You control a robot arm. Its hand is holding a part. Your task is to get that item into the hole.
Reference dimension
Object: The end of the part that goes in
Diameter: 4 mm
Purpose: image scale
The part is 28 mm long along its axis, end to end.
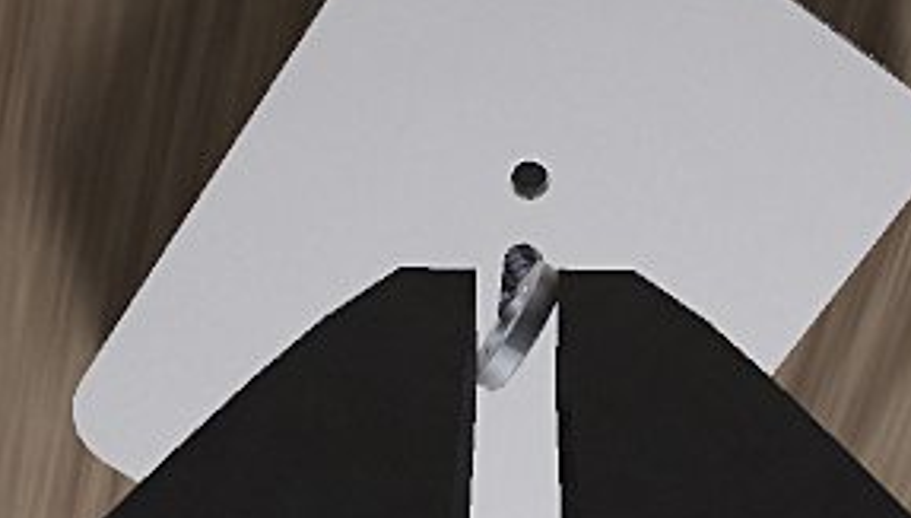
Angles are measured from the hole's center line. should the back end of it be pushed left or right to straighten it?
right
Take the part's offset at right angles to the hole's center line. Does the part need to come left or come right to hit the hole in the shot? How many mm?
Right, 0.8 mm
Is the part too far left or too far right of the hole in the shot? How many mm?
Left, 0.8 mm
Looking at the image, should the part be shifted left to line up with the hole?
No
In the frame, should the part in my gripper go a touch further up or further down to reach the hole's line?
up
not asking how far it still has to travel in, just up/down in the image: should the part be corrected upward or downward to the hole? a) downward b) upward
b
